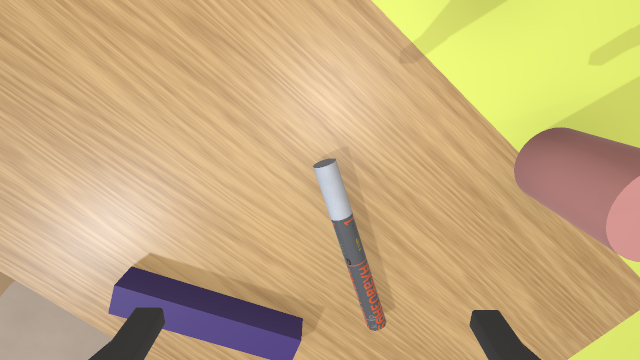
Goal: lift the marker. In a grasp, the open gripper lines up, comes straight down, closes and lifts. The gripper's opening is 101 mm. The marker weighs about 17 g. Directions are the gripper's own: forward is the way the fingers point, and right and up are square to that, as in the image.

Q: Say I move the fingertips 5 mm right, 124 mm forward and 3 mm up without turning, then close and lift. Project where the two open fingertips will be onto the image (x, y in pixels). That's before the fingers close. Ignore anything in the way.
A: (250, 180) and (402, 182)

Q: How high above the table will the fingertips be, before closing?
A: 14 mm

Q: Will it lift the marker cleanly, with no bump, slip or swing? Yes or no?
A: No

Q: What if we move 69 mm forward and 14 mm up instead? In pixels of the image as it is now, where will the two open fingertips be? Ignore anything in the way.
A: (218, 197) and (418, 199)

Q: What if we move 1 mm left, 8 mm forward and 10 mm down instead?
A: (175, 322) and (454, 324)
